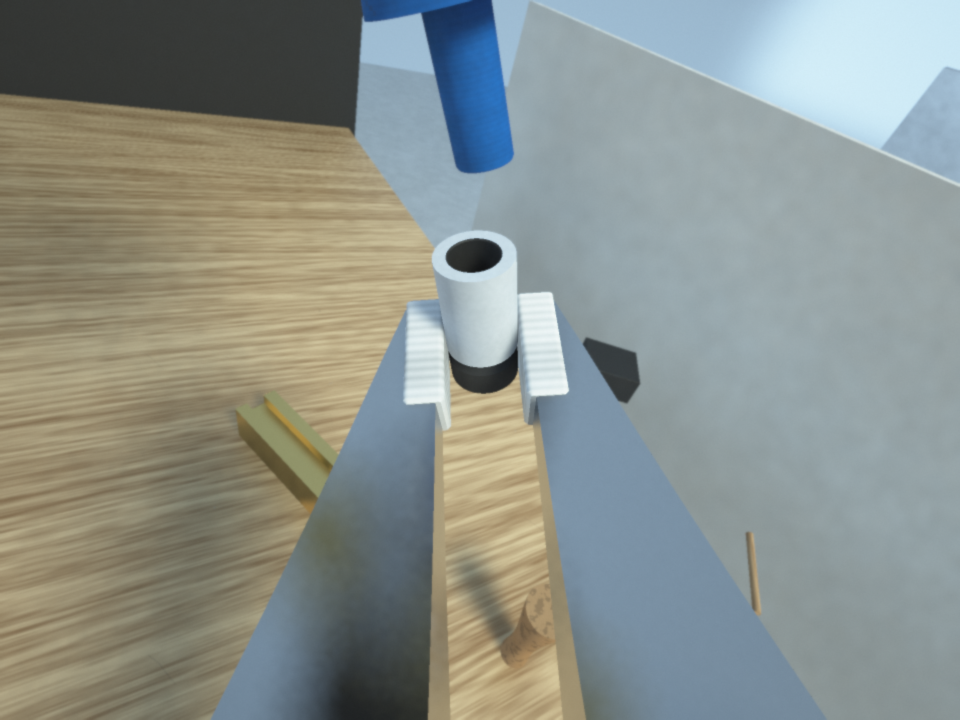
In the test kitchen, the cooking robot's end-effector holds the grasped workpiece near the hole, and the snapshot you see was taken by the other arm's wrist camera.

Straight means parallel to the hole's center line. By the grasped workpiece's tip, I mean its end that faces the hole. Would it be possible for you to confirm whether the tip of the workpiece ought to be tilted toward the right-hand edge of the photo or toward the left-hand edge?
It ought to be tilted toward the left-hand edge.
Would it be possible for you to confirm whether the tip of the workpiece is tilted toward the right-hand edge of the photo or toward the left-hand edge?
It is tilted toward the right-hand edge.
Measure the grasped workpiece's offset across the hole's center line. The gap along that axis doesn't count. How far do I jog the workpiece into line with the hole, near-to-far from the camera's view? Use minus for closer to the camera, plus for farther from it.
-1.0 mm
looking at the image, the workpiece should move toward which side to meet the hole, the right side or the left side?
the left side
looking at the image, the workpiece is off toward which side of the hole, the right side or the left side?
the right side
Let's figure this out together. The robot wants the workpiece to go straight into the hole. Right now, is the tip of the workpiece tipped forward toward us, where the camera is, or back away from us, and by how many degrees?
Forward toward us, 7 degrees.
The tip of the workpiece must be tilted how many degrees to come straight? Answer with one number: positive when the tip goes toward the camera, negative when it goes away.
-7°
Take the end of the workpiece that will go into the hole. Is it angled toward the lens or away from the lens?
Toward the lens
